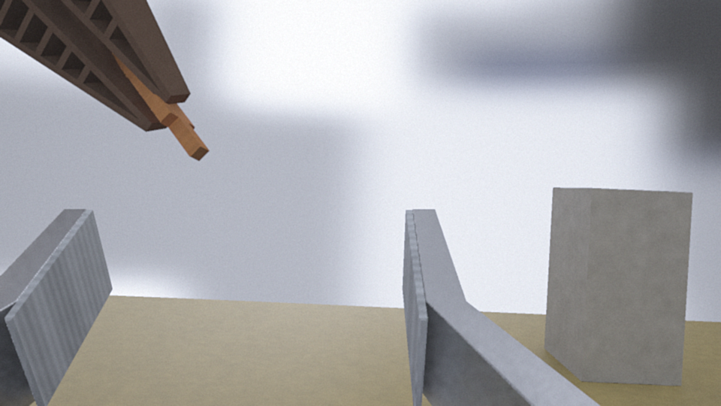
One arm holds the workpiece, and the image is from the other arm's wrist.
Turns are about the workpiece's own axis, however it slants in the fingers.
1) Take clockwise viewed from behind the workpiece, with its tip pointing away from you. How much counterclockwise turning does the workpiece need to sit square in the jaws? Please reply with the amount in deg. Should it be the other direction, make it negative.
-19
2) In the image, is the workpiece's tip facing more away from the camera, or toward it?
toward
